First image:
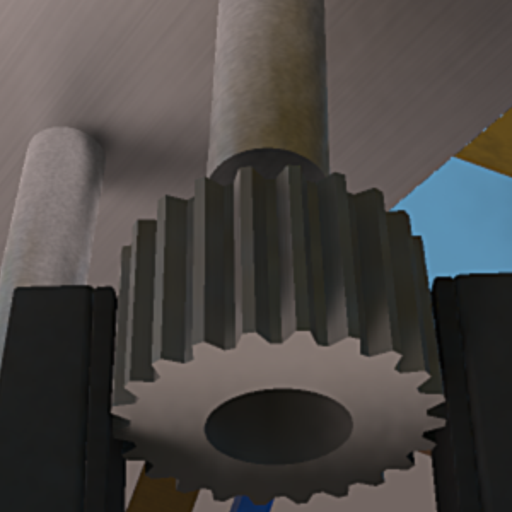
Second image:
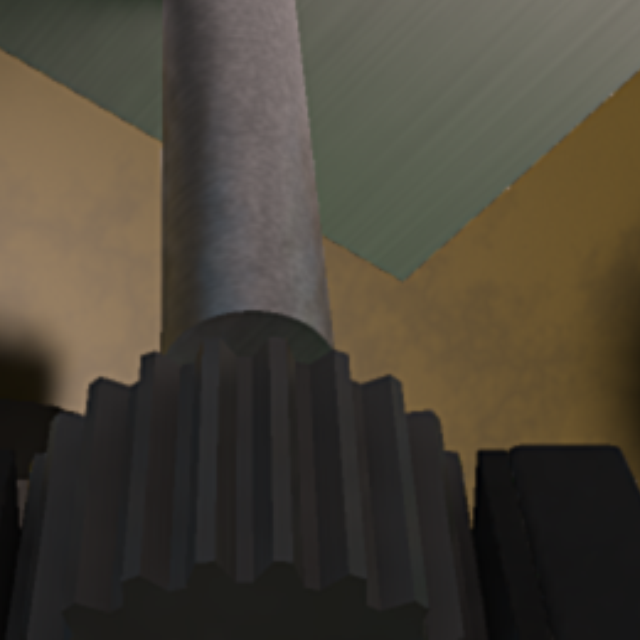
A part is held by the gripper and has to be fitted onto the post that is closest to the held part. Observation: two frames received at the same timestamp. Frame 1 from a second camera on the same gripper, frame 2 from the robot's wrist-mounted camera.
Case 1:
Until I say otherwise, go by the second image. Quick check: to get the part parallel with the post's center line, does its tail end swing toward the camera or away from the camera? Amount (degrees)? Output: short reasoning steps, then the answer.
Leading end at (246, 504)
10 mm back along its center line: (246, 621)
If it were straight, that would be at (252, 629)
The difference has a component of 7.5 px toward the camera
At about 9.41 px/mm, that's 7.5 / 9.41 = 0.8 mm
Its tail end leans asin(0.8 / 10) = 5° that way, so its leading end points away from the camera
Answer: away, 5 degrees
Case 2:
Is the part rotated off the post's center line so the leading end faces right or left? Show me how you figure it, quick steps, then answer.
Leading end at (246, 504)
10 mm back along its center line: (246, 621)
If it were straight, that would be at (252, 629)
The difference has a component of 5.6 px left
At about 15.31 px/mm, that's 5.6 / 15.31 = 0.4 mm
Its tail end leans asin(0.4 / 10) = 2° that way, so its leading end points right
Answer: right
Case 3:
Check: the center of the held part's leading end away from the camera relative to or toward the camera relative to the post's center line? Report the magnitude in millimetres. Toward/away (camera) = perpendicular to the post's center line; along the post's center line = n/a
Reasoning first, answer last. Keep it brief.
The second image: leading end at (246, 504), post at (248, 374)
The first image: leading end at (272, 272), post at (268, 196)
Let g be the gap along the axis, d the offset away from the second image's camera, and s the offset to the right in the second image
s ≈ -0.6 mm
In the second image it looks 8.9 mm out along the axis: 0.73 g + 0.68 d = 8.9
In the first image it looks 7.7 mm out along the axis: 0.68 g - 0.73 d + 0.05 s = 7.7
Solving: g = 11.8 mm, d = 0.4 mm
Answer: away, 0.4 mm
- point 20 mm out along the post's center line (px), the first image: (265, 337)
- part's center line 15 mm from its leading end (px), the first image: (277, 396)
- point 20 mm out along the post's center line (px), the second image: (261, 602)
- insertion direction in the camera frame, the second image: [-0.04, -0.55, 0.84]
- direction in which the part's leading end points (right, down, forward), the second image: [0.00, -0.48, 0.88]
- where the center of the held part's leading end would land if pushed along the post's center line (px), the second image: (240, 378)
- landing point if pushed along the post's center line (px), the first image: (273, 193)
